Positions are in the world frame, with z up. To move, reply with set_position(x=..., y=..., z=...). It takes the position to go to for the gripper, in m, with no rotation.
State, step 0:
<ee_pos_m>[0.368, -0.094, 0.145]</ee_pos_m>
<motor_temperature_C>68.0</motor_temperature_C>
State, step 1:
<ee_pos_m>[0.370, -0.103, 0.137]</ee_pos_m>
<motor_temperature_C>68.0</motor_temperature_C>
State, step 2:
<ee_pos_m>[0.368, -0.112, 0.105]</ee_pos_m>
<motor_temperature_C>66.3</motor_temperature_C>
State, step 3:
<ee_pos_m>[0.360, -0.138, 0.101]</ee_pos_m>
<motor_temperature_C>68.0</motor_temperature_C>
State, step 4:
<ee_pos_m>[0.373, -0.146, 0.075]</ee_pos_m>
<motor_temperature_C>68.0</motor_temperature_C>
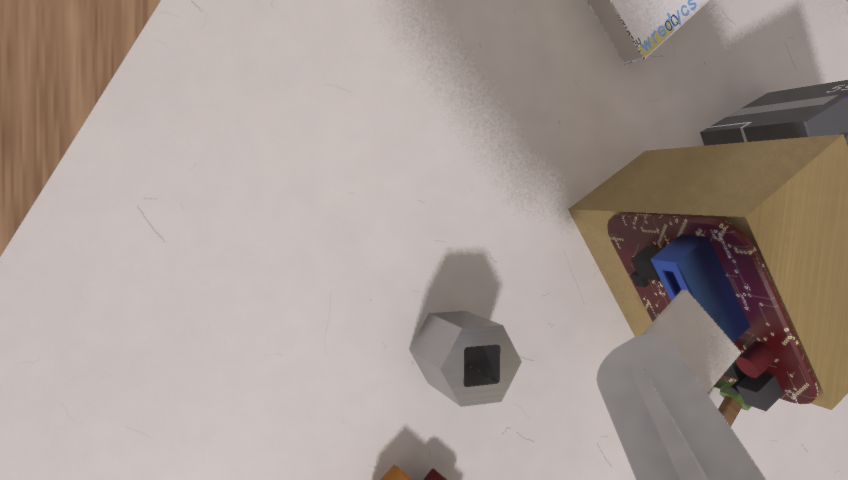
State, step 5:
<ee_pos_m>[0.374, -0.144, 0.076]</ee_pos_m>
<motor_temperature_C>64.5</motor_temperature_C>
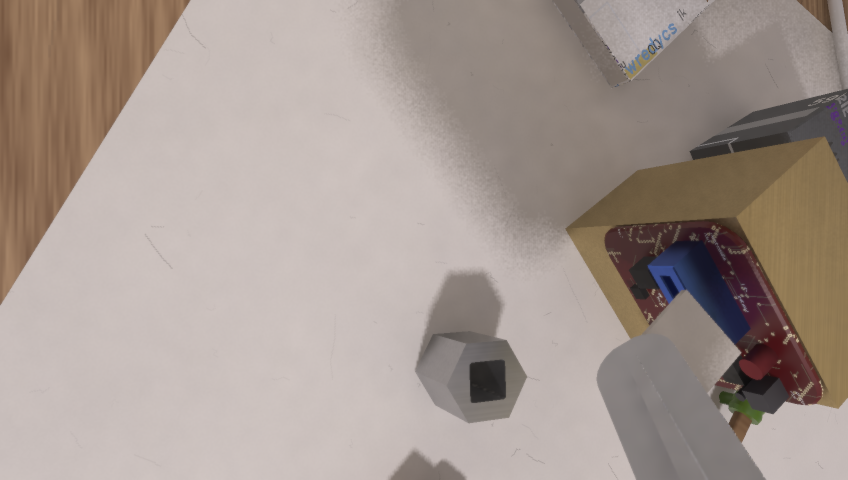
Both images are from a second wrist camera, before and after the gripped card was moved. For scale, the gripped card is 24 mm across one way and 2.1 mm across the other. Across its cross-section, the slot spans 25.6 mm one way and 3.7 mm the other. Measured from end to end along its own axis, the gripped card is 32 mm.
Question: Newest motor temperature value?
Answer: 64.5 C

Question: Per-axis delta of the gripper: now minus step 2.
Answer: [0.006, -0.032, -0.029]

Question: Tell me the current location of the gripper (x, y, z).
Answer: [0.374, -0.144, 0.076]

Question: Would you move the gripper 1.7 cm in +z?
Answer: set_position(x=0.374, y=-0.144, z=0.093)
